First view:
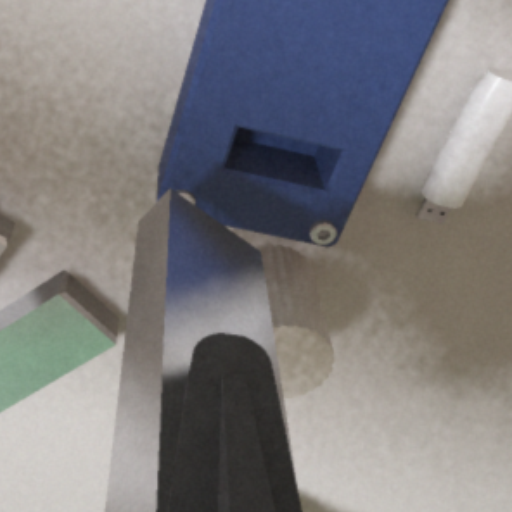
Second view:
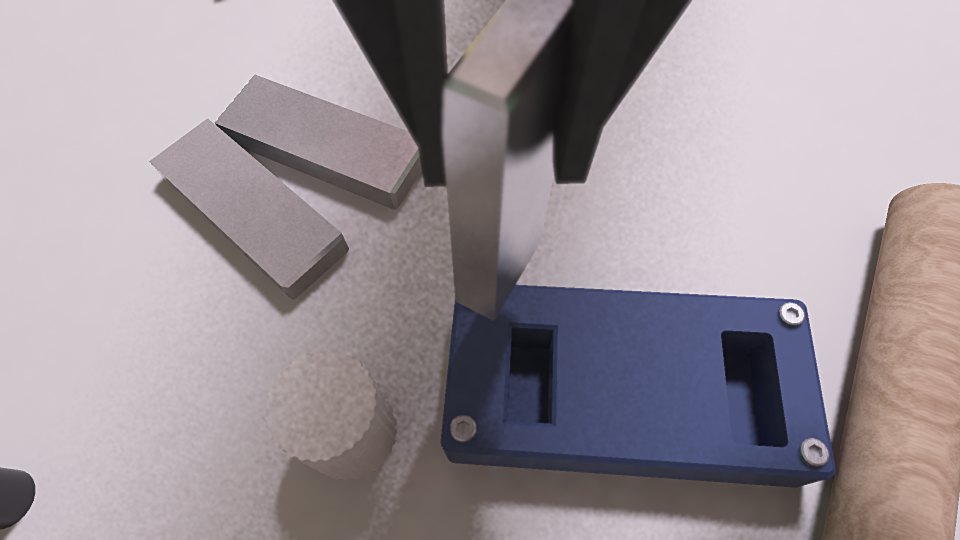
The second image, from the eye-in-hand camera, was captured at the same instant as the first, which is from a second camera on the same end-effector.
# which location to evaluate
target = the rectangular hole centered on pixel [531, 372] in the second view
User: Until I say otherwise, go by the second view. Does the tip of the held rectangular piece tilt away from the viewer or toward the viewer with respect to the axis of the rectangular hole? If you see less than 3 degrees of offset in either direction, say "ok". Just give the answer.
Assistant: ok
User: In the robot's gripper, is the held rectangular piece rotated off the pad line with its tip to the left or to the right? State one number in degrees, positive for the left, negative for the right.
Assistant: 0
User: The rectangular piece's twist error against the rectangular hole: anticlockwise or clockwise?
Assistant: The twist error is clockwise.
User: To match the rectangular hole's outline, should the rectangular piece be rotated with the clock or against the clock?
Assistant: against
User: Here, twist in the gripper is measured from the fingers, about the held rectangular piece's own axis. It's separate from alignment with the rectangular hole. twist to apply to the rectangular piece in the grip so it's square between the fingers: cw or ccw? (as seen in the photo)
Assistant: ccw
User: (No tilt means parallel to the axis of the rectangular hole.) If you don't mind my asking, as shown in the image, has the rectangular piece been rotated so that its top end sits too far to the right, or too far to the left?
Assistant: Its top end sits 2° too far to the right.
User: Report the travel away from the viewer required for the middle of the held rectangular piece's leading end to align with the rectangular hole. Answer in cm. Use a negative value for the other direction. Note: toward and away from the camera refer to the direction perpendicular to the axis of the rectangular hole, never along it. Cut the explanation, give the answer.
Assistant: -1.76
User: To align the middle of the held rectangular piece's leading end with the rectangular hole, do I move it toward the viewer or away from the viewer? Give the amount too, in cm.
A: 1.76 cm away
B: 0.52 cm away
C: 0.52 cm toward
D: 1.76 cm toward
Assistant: D
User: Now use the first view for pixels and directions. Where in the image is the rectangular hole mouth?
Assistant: (283, 161)
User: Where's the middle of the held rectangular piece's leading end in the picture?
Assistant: (200, 233)
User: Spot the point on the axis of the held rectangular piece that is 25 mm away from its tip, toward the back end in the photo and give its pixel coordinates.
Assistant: (202, 316)
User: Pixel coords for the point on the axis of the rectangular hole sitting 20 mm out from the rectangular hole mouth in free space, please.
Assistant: (295, 212)
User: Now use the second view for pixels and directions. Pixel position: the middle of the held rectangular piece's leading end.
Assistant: (499, 273)
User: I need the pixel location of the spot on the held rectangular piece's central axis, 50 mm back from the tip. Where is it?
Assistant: (509, 136)
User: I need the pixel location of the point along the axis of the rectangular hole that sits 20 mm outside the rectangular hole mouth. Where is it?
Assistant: (534, 346)
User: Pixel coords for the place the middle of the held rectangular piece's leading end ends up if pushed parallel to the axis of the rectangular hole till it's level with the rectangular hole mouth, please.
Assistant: (499, 307)
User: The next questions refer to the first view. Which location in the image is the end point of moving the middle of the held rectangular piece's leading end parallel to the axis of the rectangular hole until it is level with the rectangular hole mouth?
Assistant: (198, 178)
